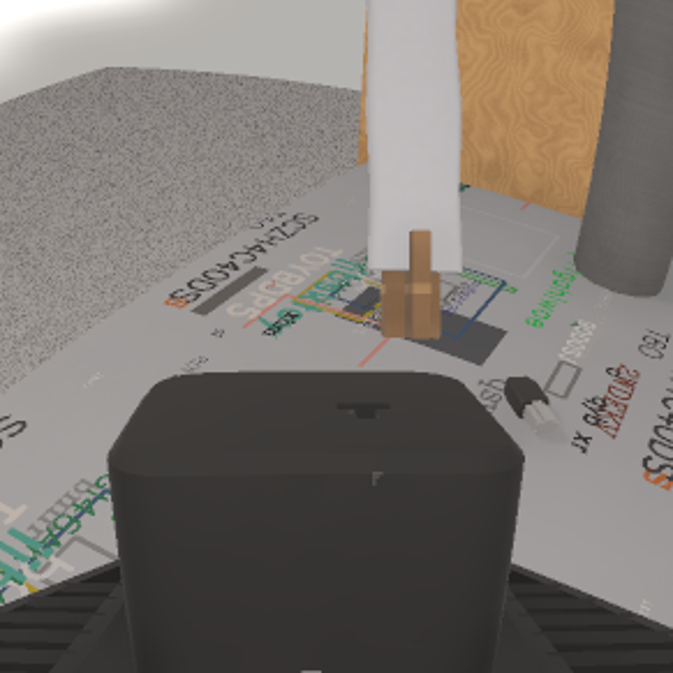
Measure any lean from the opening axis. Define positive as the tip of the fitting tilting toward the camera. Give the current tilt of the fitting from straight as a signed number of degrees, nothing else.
9

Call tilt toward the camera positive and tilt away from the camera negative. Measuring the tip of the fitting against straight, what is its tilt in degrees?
+9°

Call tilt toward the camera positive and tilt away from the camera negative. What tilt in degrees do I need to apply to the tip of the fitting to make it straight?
-9°

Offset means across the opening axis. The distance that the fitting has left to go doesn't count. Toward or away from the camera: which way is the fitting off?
Toward the camera

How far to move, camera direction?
8.3 mm away from the camera.

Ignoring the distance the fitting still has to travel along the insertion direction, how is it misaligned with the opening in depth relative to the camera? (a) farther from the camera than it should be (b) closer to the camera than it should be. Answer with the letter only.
b

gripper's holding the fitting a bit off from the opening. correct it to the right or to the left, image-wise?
to the left

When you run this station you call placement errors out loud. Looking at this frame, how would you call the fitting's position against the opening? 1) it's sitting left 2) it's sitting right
2

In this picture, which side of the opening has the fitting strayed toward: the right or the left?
It has strayed toward the right.
